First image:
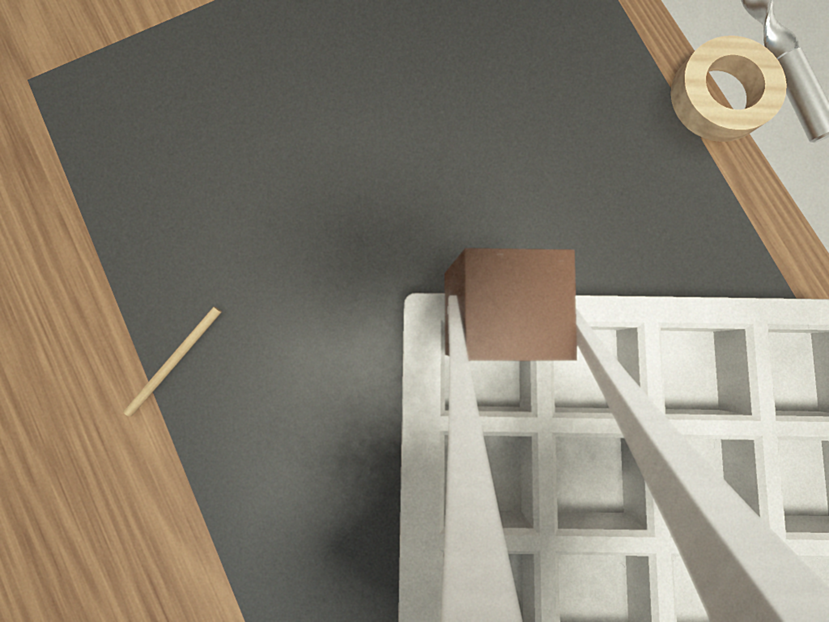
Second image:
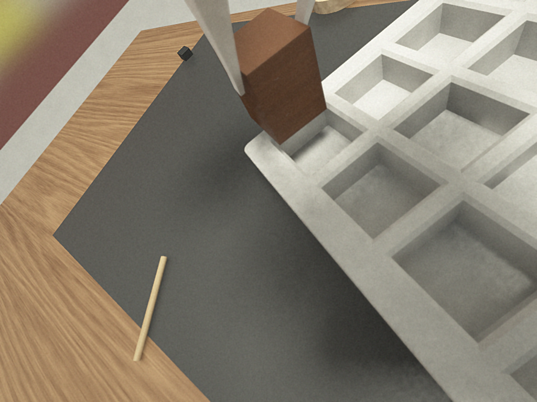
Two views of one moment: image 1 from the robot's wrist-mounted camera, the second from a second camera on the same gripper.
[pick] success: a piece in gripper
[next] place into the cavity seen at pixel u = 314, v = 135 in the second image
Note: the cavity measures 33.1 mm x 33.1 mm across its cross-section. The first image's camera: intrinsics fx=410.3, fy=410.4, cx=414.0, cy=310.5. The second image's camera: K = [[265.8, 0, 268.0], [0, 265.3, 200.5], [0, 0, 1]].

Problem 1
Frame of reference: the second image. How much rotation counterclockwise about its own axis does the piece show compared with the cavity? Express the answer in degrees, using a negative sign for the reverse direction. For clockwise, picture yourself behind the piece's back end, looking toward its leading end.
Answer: 0.8
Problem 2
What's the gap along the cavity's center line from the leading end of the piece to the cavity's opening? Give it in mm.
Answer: 5.8 mm
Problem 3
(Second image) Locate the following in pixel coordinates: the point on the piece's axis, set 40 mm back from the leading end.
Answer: (259, 43)
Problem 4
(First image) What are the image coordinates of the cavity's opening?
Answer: (488, 367)
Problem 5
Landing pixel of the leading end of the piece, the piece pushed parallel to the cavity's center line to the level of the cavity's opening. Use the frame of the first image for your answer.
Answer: (482, 315)
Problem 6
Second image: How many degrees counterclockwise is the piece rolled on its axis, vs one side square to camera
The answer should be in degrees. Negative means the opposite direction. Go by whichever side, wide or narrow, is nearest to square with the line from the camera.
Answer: 20.6
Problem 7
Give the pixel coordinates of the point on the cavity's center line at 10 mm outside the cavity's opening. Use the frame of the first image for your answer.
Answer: (493, 368)
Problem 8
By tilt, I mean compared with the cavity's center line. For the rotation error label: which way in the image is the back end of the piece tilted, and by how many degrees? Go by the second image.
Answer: Right, 4.1°
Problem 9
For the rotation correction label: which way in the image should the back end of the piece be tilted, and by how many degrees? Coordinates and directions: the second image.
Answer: Left, 4.1°
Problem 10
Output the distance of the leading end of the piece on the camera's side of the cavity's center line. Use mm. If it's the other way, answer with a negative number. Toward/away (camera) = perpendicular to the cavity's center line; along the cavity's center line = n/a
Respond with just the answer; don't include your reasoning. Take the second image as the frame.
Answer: -18.3
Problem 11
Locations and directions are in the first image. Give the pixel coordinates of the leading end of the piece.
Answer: (485, 314)
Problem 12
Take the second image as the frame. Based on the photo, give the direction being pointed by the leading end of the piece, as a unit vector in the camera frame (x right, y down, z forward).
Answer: [0.33, 0.45, 0.83]
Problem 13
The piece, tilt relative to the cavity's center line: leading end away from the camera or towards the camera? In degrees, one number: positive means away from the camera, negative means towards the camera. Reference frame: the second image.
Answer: 1.4
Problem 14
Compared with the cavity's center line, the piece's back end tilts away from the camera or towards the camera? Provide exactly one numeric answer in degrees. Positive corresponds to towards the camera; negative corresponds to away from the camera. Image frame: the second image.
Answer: 1.4
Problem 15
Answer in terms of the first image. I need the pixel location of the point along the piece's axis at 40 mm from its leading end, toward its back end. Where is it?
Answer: (518, 305)
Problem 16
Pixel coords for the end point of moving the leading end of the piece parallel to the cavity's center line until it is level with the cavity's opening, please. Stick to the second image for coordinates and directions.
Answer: (290, 120)
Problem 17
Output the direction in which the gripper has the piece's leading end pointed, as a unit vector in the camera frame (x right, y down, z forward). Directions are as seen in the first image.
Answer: [-0.06, 0.07, 1.00]
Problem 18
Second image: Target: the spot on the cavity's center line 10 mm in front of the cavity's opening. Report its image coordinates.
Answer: (309, 122)
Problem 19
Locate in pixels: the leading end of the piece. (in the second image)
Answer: (286, 113)
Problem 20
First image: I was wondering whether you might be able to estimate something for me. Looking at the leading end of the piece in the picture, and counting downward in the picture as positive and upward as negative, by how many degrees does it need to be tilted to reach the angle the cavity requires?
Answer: +2.7°
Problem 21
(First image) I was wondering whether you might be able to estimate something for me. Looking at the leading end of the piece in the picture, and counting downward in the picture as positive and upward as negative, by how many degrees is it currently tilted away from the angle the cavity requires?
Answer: -2.7°
